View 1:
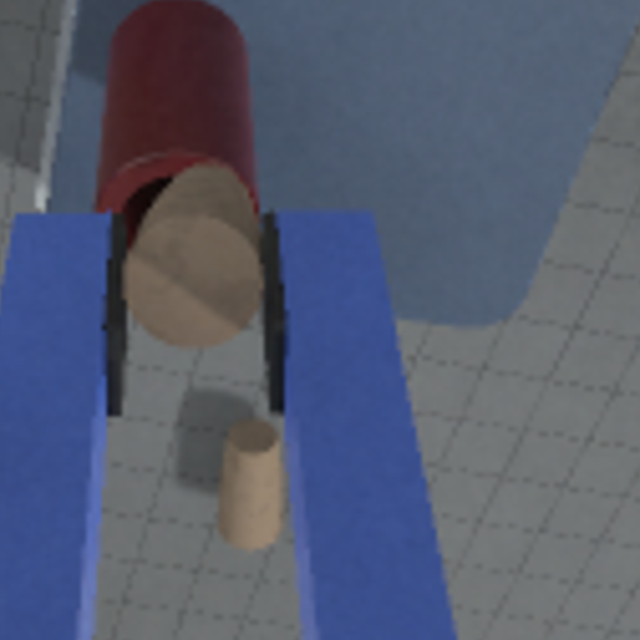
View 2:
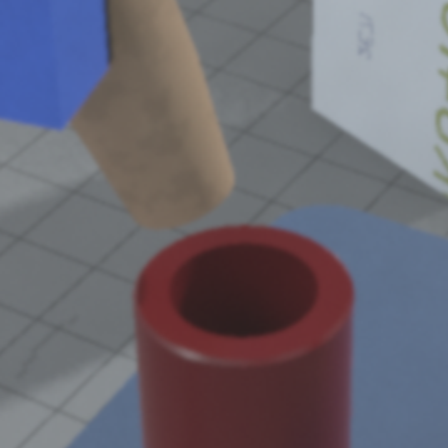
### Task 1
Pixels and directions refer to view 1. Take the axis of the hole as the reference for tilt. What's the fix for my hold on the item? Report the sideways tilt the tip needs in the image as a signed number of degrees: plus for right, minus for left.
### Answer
-4°
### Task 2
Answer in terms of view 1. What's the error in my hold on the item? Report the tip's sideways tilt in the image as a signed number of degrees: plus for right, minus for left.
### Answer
4°
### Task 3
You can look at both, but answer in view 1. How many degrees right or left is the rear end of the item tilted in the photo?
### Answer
4° left.
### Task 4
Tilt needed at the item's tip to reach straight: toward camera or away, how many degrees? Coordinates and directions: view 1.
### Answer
Toward, 19°
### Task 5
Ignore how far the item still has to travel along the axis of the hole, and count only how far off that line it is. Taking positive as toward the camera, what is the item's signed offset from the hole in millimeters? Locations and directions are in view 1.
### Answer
+7 mm
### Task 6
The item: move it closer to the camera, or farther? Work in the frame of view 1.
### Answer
Farther
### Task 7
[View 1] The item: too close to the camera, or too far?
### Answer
Too close
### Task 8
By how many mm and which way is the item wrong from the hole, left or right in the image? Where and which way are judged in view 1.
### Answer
3 mm right
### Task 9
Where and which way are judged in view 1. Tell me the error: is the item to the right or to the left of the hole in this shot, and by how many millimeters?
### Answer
To the right, 3 millimeters
